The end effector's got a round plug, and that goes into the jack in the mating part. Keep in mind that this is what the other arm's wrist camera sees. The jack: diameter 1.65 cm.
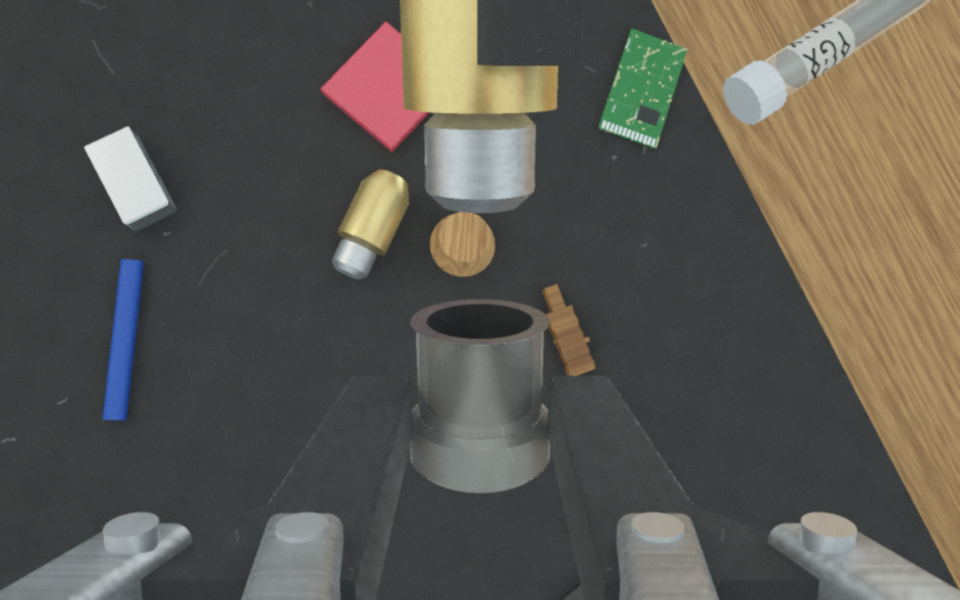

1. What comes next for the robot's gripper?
It's lined up and straight, so guide it straight in.
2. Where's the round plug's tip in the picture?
(479, 205)
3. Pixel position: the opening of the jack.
(479, 320)
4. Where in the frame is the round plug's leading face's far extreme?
(479, 198)
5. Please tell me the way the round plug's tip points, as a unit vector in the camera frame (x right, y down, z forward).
[0.00, 0.95, 0.30]
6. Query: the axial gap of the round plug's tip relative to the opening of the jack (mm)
17.9
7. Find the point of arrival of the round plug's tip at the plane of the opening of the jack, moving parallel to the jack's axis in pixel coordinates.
(479, 320)
